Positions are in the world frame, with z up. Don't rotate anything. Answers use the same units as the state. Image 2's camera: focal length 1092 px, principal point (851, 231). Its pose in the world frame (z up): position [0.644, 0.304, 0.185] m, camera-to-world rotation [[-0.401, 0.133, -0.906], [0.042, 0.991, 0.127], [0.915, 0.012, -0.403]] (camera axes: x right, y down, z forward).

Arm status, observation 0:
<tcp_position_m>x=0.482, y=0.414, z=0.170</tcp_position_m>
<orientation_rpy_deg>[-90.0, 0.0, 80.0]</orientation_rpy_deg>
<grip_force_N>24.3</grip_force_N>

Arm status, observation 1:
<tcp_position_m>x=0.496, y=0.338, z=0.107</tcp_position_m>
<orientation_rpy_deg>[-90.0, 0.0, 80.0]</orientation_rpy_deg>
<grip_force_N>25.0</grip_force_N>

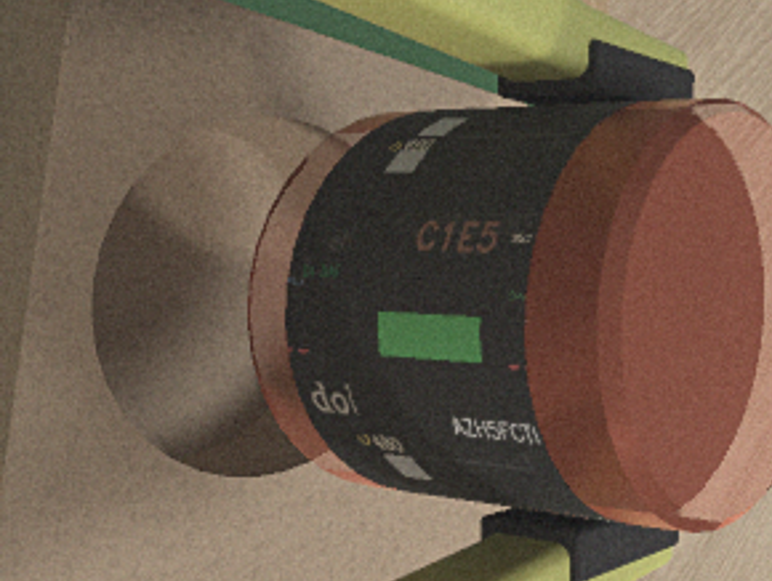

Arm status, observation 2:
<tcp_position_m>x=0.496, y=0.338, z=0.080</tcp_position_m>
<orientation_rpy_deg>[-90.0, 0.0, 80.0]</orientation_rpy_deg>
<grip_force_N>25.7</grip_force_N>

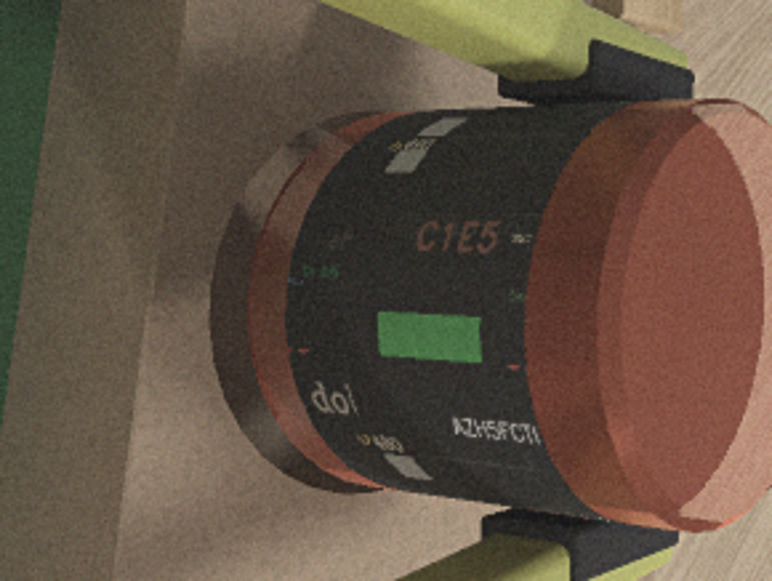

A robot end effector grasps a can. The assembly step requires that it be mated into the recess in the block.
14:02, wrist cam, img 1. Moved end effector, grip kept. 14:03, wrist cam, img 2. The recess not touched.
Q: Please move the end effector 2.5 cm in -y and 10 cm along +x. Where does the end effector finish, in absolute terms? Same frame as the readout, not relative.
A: x=0.596, y=0.313, z=0.080
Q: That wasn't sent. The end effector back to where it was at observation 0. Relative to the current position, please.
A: x=-0.014, y=0.076, z=0.090
